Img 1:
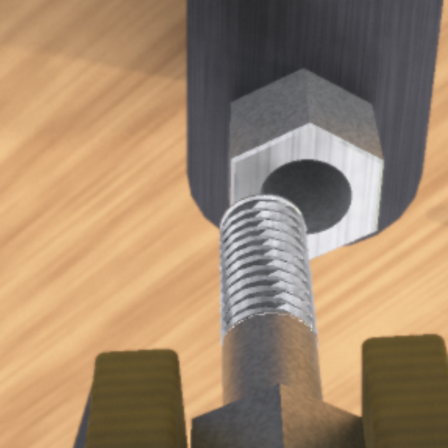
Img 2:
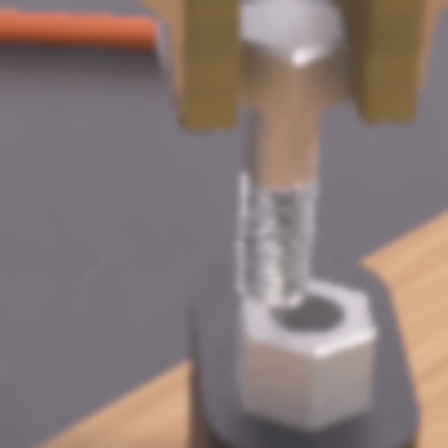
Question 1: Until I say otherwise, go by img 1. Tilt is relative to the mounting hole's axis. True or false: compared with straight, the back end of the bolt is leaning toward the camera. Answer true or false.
false
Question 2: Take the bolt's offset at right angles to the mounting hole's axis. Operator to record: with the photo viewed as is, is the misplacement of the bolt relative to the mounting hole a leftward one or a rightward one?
Leftward
